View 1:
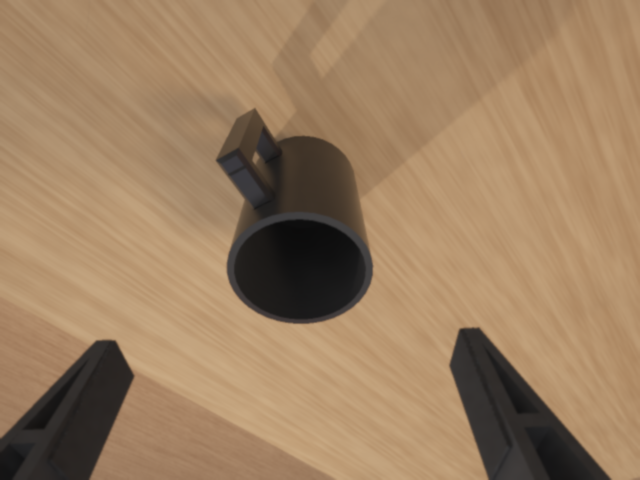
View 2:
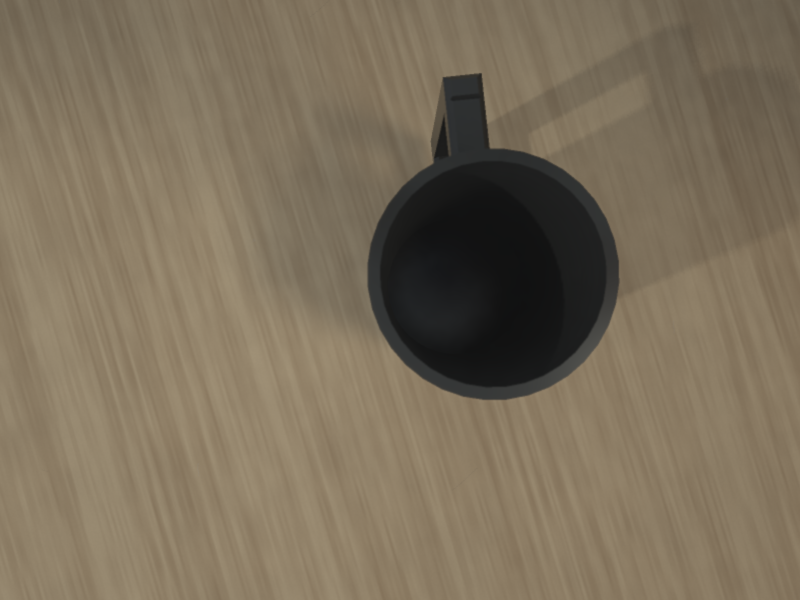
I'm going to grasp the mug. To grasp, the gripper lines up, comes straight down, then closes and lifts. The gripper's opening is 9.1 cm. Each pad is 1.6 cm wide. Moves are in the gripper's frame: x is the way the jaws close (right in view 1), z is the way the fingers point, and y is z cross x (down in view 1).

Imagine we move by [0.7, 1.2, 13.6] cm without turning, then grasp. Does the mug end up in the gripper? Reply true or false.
true

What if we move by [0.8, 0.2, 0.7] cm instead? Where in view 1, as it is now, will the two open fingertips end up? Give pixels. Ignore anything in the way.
[164, 341] and [471, 331]

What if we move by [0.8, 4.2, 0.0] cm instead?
[191, 433] and [456, 424]
